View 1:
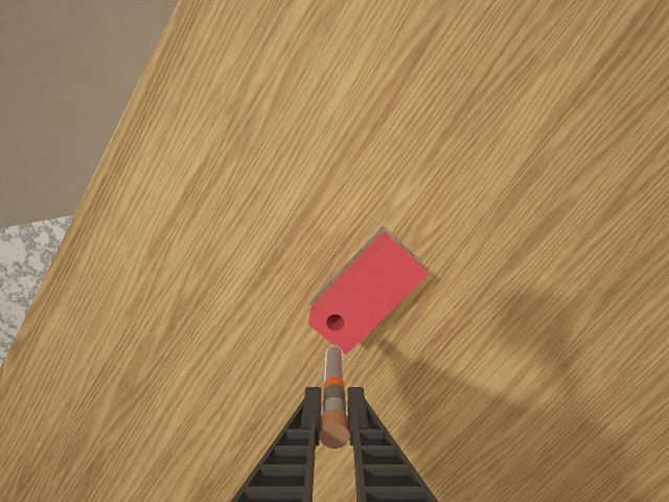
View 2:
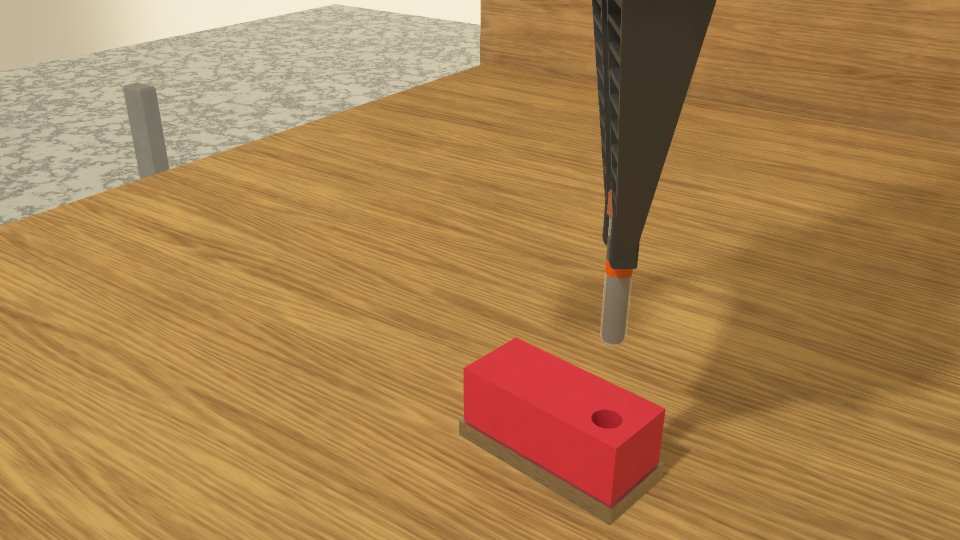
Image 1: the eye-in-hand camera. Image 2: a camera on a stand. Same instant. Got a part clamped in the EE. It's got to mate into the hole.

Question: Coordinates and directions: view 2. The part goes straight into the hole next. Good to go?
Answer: Yes. It's lined up and straight, so guide it straight in.
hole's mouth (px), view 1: (335, 322)
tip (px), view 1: (334, 351)
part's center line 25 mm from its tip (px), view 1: (334, 385)
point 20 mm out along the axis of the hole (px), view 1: (335, 340)
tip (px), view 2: (612, 341)
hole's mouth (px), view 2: (606, 419)
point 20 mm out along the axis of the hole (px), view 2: (611, 369)
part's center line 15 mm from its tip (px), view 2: (616, 300)
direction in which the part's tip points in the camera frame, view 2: [-0.01, 0.89, 0.45]
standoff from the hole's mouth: 31.2 mm
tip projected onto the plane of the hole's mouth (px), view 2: (605, 420)
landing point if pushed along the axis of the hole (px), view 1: (334, 321)
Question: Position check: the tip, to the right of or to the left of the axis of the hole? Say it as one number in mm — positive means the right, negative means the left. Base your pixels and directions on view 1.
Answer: -0.6
